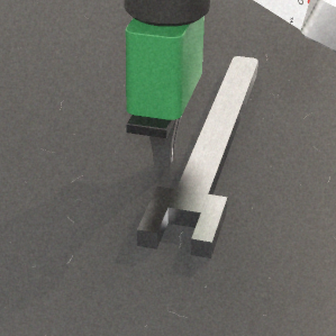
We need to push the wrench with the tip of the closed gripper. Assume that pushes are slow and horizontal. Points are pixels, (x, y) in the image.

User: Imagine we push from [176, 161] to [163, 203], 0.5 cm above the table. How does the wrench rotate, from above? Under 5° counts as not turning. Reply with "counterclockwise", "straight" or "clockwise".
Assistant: straight
